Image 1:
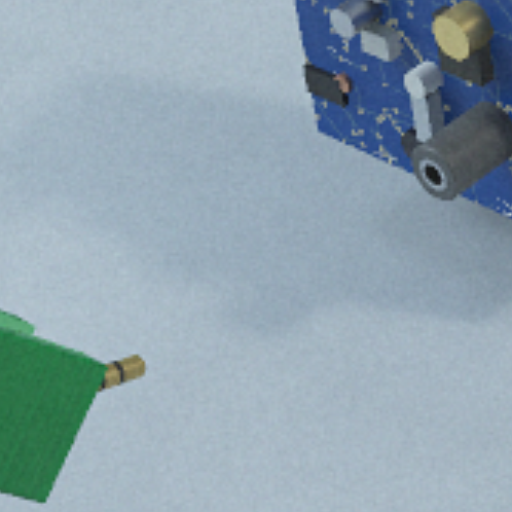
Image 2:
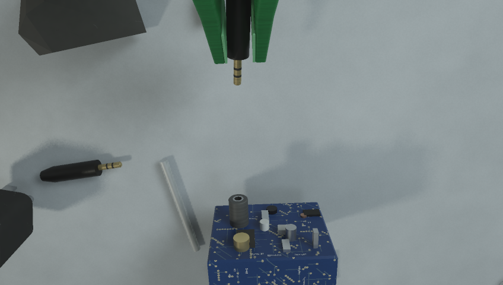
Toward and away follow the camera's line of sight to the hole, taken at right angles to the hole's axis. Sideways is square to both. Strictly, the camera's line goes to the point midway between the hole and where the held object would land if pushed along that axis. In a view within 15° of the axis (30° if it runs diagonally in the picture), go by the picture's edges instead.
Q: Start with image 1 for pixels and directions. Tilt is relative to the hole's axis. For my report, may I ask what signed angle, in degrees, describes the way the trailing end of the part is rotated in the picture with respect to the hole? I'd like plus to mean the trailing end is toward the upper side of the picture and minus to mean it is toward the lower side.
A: +14.2°

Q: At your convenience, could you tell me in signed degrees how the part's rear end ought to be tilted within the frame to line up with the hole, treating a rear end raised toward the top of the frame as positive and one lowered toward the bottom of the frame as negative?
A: -14.2°

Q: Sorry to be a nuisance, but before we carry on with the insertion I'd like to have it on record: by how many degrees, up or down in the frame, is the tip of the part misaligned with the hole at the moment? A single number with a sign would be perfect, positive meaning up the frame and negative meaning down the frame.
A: -14.2°

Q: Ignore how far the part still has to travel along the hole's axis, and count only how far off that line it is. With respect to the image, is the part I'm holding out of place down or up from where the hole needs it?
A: up
